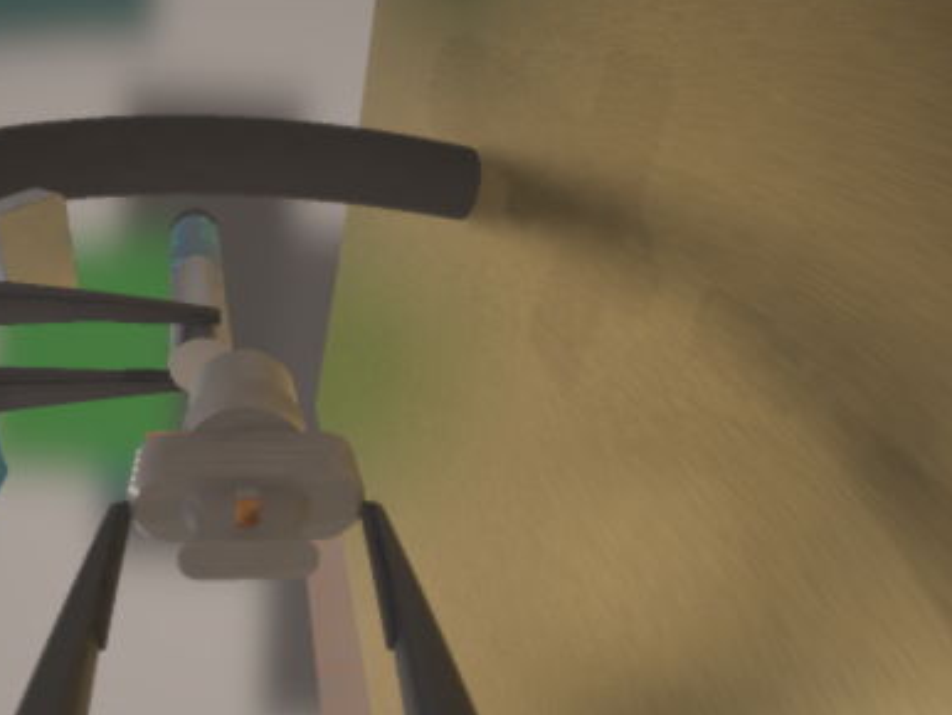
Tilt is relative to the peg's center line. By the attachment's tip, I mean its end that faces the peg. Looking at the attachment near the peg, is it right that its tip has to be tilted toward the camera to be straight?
Yes
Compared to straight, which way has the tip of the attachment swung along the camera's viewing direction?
Away from the camera
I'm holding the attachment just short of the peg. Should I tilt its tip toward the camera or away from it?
Toward the camera.
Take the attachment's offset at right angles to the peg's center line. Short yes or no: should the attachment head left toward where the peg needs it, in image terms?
Yes
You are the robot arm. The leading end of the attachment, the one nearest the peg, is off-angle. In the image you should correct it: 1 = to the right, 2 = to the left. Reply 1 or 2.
2
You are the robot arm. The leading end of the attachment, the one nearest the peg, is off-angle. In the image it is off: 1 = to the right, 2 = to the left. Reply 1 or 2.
1
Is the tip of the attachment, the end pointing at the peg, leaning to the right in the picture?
Yes
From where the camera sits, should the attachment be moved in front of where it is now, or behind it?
behind
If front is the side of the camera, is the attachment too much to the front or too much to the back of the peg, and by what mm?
Too much to the front, 6.1 mm.
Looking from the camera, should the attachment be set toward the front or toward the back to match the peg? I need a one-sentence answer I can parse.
It should be set toward the back.
